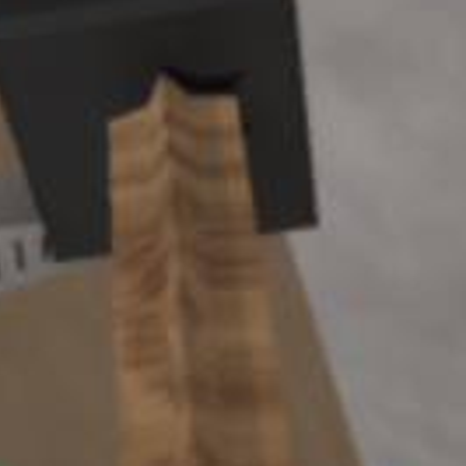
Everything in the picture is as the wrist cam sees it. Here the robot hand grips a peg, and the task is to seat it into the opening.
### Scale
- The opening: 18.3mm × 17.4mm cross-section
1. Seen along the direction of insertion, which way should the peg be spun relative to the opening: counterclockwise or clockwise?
It should be spun counterclockwise.

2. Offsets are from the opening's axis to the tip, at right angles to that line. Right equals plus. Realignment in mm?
2.8 mm
